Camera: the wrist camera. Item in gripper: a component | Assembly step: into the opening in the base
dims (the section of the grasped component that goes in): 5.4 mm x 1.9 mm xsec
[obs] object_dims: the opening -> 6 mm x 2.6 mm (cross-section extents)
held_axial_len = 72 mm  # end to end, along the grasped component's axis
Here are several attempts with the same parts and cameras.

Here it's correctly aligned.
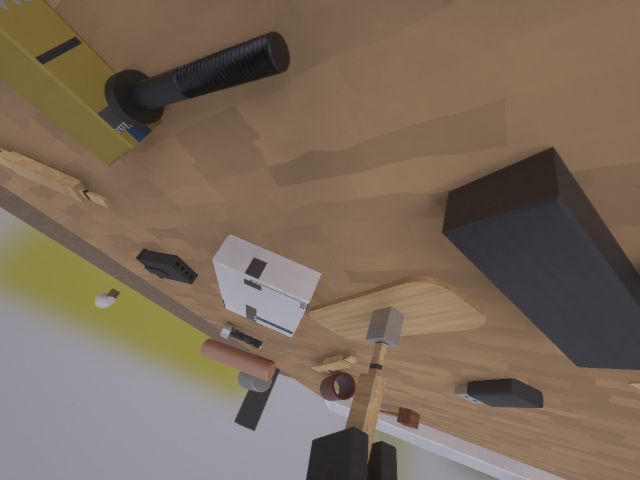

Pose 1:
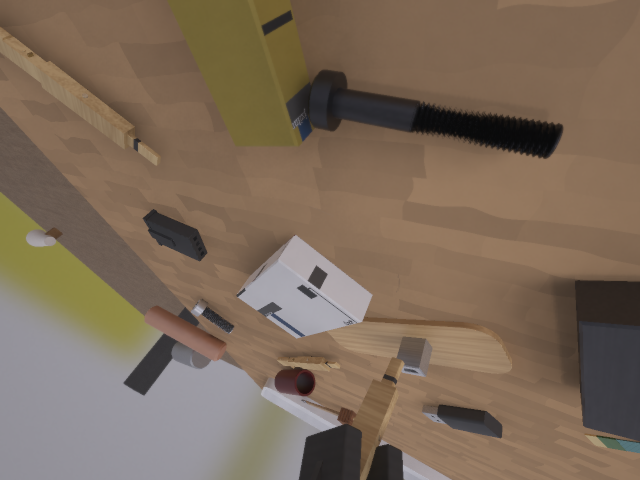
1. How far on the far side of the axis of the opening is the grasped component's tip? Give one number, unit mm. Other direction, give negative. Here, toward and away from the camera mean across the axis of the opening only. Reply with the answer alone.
-8
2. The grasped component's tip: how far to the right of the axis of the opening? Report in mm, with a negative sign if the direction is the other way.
-6
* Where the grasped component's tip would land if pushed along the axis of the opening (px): x=398, y=357
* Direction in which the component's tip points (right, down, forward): [0.52, -0.57, 0.63]

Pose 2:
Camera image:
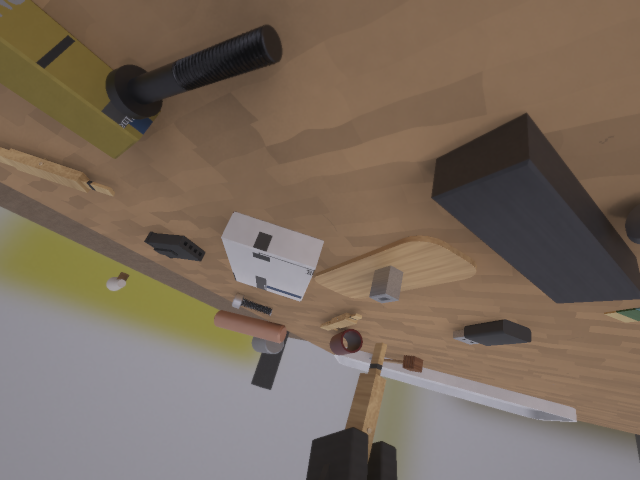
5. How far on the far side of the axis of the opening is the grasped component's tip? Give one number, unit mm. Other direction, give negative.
-3
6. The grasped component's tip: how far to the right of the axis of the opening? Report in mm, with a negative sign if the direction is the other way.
2
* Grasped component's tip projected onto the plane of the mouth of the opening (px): x=389, y=297
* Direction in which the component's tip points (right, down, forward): [0.35, -0.77, 0.53]
